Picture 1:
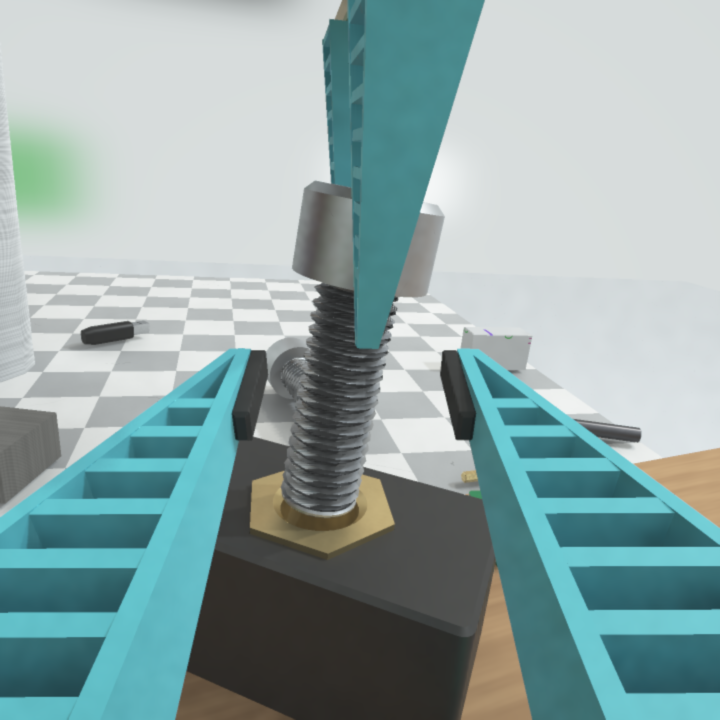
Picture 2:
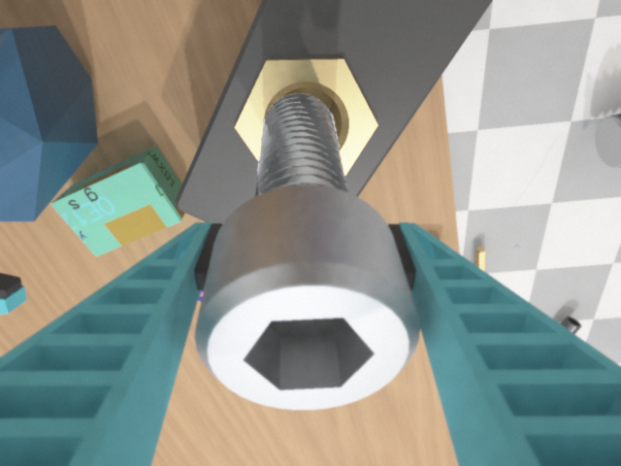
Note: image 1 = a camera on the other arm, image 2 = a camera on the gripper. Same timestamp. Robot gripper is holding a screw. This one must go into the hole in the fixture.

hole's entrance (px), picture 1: (320, 501)
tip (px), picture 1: (318, 497)
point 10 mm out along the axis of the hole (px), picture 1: (322, 468)
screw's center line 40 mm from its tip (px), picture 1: (346, 349)
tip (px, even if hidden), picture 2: (298, 126)
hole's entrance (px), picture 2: (306, 126)
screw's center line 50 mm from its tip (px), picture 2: (303, 238)
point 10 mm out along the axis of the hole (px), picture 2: (306, 137)
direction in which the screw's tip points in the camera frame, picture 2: [-0.04, -0.61, 0.79]
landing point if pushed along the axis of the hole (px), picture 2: (299, 123)
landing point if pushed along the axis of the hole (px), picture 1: (317, 506)
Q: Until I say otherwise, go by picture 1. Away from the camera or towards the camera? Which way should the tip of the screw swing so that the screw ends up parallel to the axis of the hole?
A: away
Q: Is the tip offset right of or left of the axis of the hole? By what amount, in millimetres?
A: left, 0.6 mm
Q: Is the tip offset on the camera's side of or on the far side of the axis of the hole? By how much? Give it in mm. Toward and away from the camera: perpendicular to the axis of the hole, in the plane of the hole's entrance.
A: camera's side, 2.2 mm
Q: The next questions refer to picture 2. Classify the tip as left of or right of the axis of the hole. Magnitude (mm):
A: left, 2.1 mm
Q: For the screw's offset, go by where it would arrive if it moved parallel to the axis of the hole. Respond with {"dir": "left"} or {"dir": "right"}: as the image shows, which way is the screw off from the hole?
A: {"dir": "left"}
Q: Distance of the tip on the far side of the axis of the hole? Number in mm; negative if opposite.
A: -0.7
